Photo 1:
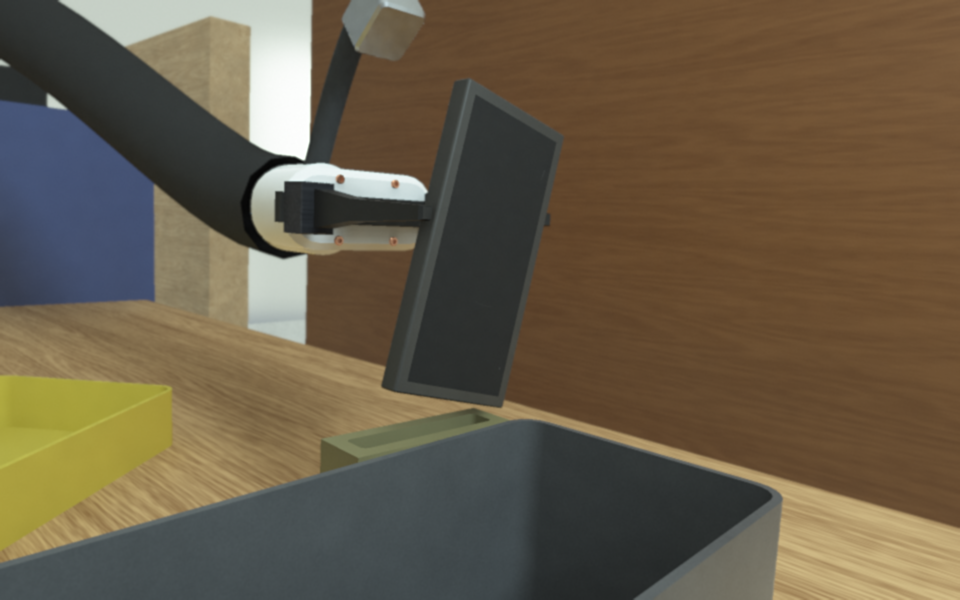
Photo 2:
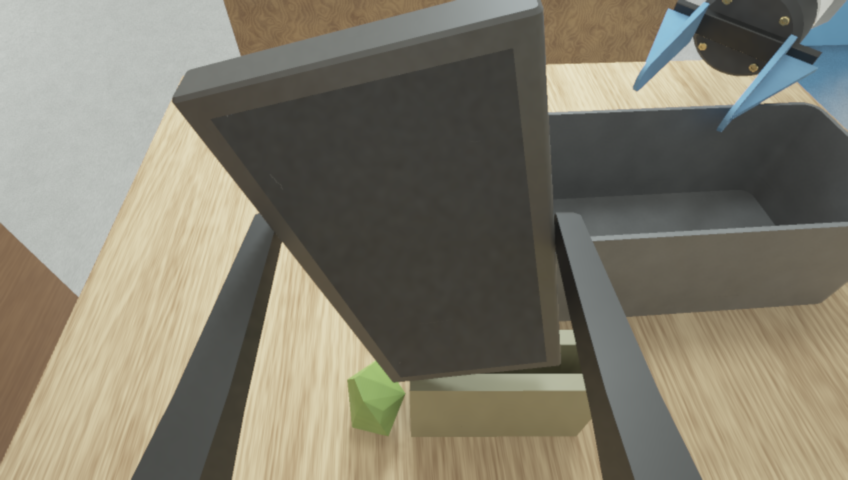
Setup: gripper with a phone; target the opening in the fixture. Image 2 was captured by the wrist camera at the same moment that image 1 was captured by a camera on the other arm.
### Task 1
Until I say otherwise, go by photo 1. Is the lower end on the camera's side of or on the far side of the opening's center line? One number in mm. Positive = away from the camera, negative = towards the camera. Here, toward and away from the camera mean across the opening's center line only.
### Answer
14.1
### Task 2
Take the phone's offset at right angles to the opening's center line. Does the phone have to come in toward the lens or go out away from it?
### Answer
in
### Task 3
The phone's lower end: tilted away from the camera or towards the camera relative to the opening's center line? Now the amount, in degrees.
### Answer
Towards, 10°
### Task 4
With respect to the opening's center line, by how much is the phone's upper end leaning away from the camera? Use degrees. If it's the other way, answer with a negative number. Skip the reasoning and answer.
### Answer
10
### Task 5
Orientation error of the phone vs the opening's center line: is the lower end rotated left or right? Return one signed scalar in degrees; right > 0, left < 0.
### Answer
-11
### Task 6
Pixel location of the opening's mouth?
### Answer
(423, 429)
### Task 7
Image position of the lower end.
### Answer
(445, 398)
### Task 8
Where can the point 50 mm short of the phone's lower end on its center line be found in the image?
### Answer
(472, 283)
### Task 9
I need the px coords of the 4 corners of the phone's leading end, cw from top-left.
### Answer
(381, 387), (488, 404), (501, 408), (394, 392)
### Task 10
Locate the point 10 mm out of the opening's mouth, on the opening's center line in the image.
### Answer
(424, 405)
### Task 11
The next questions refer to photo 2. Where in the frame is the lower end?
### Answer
(472, 362)
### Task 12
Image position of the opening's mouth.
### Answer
(508, 359)
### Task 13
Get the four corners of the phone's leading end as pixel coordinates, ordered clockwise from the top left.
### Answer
(394, 360), (555, 341), (559, 364), (393, 381)
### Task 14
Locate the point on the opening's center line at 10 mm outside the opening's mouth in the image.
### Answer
(512, 347)
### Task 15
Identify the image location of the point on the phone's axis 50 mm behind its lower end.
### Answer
(444, 291)
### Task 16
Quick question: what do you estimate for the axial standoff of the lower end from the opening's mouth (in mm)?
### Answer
9.2 mm
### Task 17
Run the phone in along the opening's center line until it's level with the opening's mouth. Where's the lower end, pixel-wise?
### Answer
(470, 372)
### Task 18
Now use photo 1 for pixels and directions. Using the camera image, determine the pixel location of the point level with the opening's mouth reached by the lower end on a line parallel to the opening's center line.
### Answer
(444, 420)
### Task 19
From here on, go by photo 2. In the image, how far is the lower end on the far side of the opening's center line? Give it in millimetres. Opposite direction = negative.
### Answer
-10.4
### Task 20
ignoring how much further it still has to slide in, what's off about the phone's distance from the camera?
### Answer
it's too close
